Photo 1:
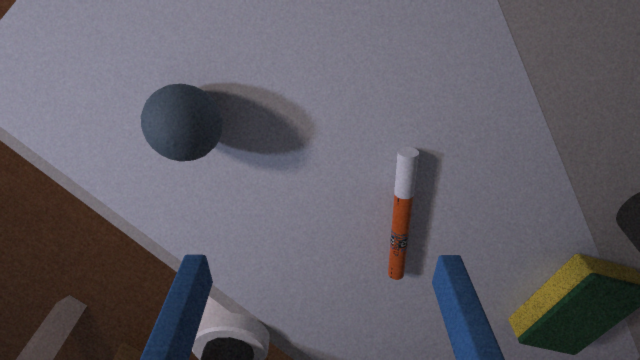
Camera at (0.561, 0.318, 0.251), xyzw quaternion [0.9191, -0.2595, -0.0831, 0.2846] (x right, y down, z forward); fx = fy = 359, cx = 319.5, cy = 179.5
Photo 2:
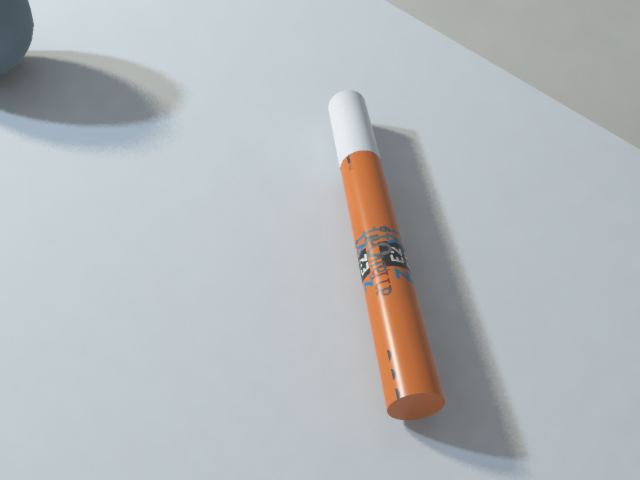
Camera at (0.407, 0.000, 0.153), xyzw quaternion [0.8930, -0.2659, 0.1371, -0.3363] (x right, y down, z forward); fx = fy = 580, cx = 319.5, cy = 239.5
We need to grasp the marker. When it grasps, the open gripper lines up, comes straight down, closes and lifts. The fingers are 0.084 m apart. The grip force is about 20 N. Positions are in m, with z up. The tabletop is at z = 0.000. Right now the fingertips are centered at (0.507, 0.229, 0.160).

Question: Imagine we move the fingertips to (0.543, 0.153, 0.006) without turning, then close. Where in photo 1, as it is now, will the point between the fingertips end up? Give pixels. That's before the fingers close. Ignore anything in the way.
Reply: (409, 160)

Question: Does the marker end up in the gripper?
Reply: Yes.
